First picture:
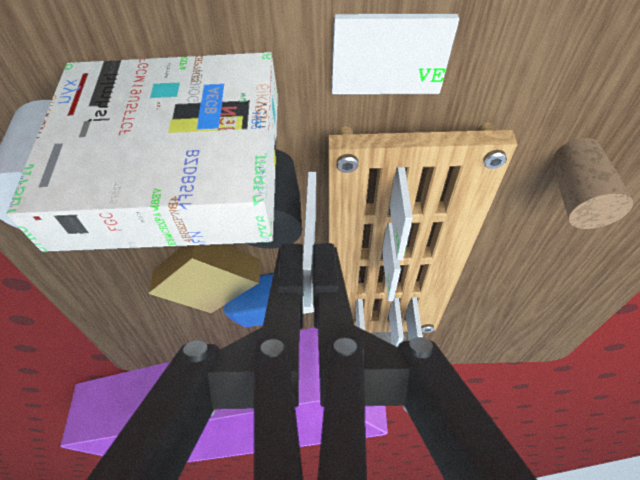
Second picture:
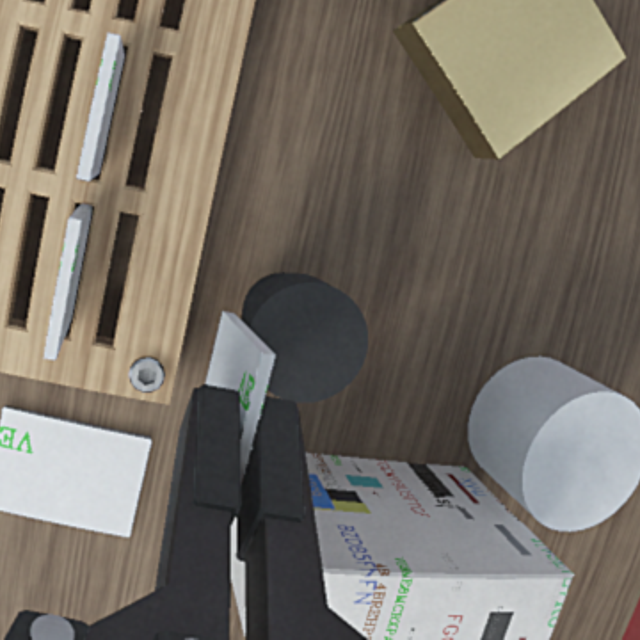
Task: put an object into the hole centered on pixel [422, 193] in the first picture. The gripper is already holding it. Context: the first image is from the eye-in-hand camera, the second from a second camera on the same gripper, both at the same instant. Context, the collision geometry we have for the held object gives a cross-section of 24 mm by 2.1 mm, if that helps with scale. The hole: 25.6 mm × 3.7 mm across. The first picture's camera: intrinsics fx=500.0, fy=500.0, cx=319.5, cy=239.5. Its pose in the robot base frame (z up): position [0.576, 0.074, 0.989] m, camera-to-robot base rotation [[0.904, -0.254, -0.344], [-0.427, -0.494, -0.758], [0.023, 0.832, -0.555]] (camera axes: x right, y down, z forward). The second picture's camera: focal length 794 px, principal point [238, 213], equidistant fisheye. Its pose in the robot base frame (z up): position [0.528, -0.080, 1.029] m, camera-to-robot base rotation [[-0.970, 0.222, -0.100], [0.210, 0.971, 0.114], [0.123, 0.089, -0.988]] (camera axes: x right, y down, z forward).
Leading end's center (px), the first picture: [312, 196]
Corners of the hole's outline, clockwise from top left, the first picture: [423, 167], [434, 167], [422, 215], [412, 215]
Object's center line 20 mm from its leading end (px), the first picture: [309, 252]
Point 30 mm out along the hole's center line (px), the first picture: [436, 269]
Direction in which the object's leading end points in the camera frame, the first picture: [0.04, -0.85, 0.52]
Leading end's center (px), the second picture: [213, 375]
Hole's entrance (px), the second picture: [27, 262]
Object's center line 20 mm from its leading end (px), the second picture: [233, 408]
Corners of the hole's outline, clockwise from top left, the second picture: [30, 193], [49, 197], [25, 329], [7, 325]
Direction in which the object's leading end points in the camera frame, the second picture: [-0.19, -0.06, 0.98]
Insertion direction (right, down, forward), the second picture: [-0.12, -0.09, 0.99]
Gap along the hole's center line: 9.8 mm
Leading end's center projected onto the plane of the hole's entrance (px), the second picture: [208, 361]
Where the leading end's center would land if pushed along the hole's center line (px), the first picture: [311, 172]

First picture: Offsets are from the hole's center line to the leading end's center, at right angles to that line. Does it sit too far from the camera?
No.

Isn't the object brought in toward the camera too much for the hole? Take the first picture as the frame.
Yes

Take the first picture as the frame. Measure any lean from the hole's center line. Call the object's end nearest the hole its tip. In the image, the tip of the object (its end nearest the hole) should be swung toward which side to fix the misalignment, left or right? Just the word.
left

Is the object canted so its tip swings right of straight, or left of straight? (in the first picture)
Right

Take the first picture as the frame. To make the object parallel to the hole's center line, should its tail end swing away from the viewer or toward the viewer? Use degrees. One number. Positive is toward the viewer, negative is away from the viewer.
2

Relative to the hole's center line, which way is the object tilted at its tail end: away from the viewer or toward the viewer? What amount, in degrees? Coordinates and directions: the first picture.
2 deg away

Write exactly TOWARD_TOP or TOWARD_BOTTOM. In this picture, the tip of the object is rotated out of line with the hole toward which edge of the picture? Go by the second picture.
TOWARD_BOTTOM

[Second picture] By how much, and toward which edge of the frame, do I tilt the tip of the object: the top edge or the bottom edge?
2° toward the top edge
